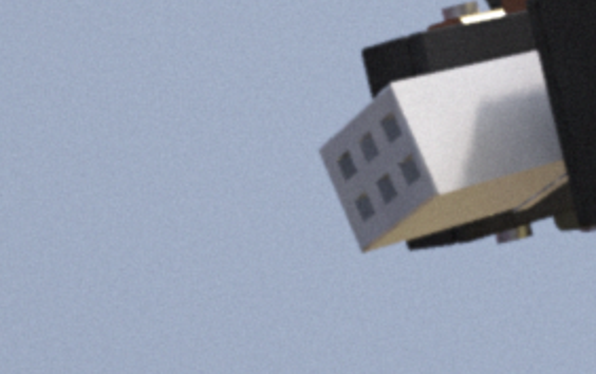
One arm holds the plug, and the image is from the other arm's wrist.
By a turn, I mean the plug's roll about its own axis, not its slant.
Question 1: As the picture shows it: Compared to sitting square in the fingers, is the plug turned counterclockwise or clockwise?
counterclockwise
